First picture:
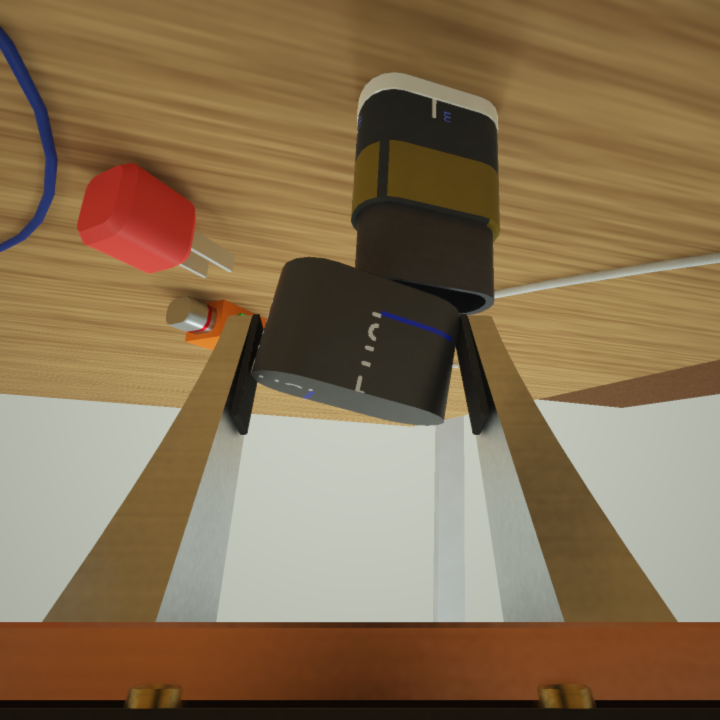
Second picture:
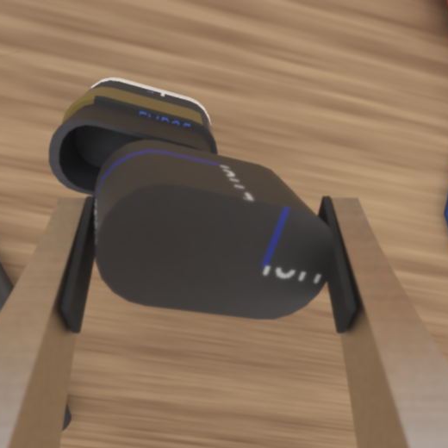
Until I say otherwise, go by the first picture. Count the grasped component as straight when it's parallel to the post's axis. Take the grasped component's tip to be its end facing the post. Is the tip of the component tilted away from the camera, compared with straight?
Yes

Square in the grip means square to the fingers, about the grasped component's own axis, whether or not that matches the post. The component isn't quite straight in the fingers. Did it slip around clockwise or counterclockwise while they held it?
It slipped around clockwise, 16.9 degrees.

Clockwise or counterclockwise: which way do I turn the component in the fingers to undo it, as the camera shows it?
counterclockwise

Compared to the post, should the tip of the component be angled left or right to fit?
Left.

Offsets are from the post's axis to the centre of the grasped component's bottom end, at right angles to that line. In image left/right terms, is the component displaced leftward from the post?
Yes

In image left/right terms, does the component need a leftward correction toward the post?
No

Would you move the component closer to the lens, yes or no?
No
